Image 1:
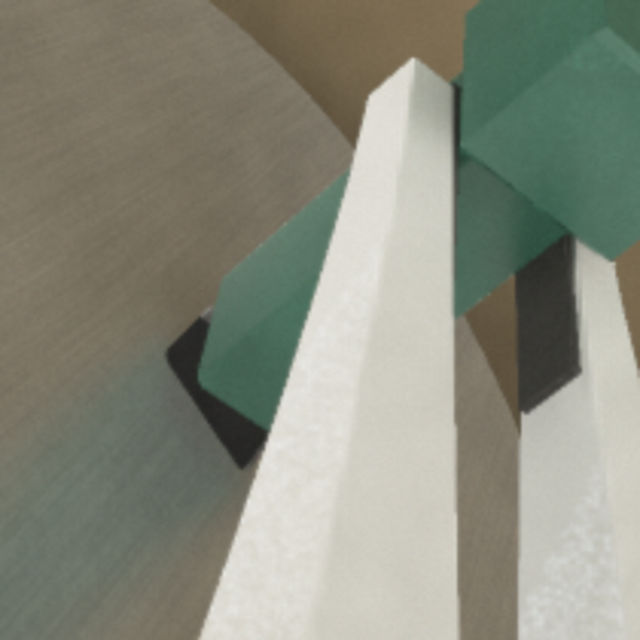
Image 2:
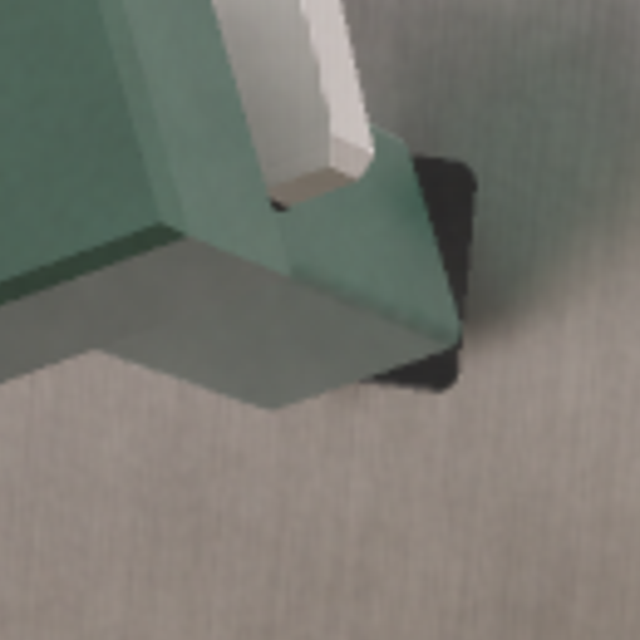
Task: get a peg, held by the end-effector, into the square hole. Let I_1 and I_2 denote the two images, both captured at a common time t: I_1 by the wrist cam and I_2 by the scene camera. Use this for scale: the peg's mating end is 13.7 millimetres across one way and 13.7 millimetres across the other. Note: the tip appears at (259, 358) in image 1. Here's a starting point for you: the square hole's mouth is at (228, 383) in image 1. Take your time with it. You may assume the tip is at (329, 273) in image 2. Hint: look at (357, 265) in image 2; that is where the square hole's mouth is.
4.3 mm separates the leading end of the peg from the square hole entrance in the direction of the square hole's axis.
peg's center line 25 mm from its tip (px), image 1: (419, 225)
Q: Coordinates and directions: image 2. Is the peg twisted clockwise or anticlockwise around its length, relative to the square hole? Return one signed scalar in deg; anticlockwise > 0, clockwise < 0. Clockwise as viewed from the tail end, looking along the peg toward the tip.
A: 27
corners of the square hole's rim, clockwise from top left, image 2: (258, 135), (478, 163), (457, 396), (237, 365)
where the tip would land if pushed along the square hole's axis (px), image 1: (230, 384)
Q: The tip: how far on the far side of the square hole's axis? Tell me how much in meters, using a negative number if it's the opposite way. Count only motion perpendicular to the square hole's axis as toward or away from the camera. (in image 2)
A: 0.0002
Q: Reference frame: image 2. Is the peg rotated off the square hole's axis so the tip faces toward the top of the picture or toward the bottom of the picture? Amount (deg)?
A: 12° down
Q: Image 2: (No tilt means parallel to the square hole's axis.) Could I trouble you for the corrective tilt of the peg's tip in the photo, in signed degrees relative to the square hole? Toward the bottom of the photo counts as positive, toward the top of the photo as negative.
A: -12°
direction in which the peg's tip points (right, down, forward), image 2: [0.41, 0.11, 0.91]
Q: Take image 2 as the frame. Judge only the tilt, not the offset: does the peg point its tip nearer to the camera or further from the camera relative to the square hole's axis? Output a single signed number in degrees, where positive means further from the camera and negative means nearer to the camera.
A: 4
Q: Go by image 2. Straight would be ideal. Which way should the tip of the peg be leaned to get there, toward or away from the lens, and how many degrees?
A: Toward the lens, 4°
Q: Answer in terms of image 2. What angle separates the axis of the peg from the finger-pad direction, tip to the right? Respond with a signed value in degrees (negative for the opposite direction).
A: 0
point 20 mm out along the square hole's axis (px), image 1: (368, 261)
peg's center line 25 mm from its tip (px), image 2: (188, 214)
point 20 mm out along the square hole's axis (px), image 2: (238, 294)
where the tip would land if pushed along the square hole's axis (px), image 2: (354, 267)
